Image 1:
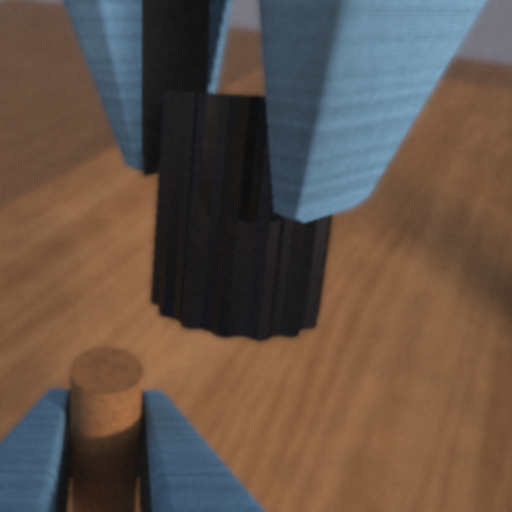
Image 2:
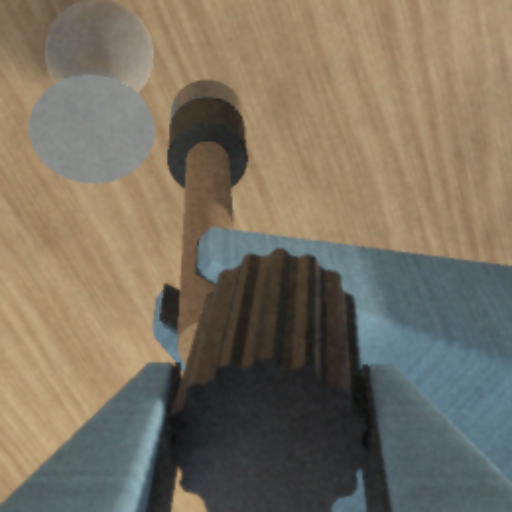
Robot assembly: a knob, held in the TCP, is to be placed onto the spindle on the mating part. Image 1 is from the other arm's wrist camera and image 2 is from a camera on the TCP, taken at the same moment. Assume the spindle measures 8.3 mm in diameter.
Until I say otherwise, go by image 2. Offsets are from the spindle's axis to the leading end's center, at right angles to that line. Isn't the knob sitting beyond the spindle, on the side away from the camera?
No

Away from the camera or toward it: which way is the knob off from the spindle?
toward

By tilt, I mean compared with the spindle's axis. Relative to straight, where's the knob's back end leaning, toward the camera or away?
It's leaning toward the camera.

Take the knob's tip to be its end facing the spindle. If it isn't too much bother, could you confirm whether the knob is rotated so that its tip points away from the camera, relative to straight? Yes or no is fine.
Yes

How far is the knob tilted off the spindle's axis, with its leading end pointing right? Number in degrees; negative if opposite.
8

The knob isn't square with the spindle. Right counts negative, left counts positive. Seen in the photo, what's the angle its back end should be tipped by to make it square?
-8°
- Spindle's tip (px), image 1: (106,368)
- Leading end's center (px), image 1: (232,305)
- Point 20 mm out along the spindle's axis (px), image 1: (109,204)
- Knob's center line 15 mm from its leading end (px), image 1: (246,163)
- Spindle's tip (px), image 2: (210,346)
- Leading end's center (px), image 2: (280,319)
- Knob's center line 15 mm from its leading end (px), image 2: (272,400)
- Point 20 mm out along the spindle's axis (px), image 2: (211,470)
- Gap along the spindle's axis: 9.1 mm
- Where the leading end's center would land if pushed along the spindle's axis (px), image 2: (273,274)
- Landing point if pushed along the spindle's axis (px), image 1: (223,374)

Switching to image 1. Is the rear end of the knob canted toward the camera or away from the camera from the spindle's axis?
Away

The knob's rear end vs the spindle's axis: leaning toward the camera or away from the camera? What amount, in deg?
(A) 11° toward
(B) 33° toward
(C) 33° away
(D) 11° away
D
